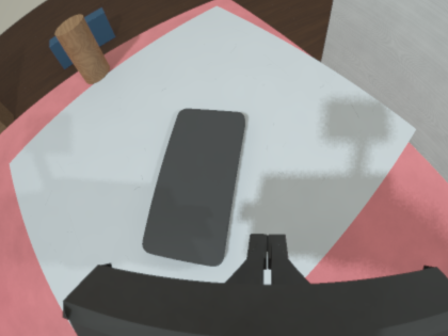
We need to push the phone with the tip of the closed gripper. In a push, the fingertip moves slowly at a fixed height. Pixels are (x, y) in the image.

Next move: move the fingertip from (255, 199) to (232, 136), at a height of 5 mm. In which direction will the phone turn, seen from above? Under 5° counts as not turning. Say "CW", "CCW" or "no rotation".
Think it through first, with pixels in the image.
In the image, it goes mostly up.
The center of mass is at (196, 178).
The push's line passes right of the center of mass.
Pushing up, right of the center of mass, turns it counterclockwise.
Answer: CCW
